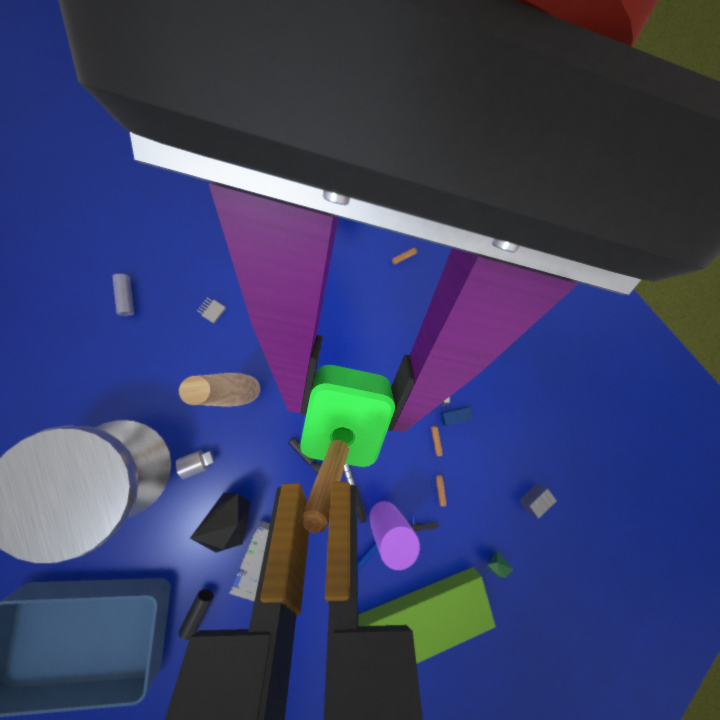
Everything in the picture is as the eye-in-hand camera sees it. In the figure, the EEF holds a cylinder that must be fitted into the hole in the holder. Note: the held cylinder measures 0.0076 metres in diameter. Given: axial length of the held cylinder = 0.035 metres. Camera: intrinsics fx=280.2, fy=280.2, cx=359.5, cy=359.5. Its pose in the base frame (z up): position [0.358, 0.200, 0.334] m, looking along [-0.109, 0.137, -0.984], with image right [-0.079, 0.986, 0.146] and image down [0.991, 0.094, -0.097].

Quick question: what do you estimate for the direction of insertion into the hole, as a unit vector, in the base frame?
[-0.53, 0.07, -0.85]

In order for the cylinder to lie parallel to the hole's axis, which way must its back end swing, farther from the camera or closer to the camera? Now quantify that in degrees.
7° farther

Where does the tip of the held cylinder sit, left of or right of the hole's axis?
Left

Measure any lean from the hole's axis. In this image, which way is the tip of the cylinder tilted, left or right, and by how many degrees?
Right, 9 degrees

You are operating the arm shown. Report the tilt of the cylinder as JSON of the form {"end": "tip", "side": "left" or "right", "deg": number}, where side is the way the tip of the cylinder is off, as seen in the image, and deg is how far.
{"end": "tip", "side": "right", "deg": 9}

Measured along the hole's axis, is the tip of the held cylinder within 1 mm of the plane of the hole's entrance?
Yes

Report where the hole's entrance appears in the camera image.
(342, 437)

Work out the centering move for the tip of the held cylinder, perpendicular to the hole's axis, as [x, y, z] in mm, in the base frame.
[-3.4, 0.7, 2.2]

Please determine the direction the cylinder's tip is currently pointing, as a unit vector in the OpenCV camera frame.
[0.14, -0.31, 0.94]

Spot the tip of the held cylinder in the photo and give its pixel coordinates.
(339, 446)

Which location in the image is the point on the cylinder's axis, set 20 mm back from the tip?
(326, 485)

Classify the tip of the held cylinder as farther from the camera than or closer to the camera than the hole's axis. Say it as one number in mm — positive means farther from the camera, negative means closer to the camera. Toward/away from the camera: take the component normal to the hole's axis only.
3.9

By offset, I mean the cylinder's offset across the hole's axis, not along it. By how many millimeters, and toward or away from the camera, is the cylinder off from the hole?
3.9 mm away from the camera.

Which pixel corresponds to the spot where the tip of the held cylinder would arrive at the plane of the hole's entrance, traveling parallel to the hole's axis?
(339, 445)
